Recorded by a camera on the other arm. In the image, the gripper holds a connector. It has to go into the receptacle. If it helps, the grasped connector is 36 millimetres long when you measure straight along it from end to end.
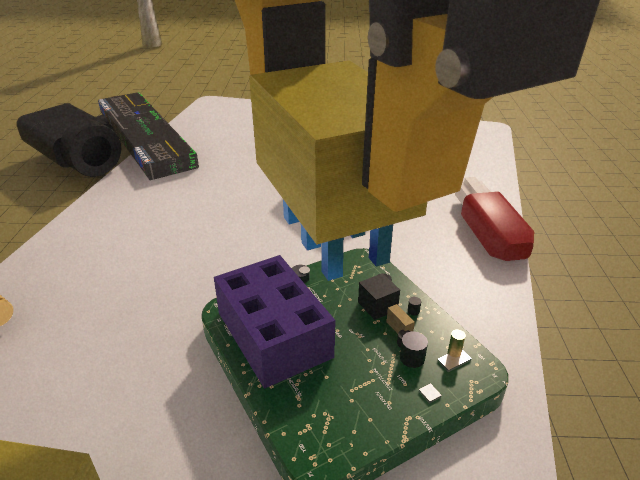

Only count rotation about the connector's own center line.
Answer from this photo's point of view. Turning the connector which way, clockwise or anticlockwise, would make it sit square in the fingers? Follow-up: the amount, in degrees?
Anticlockwise, 6°
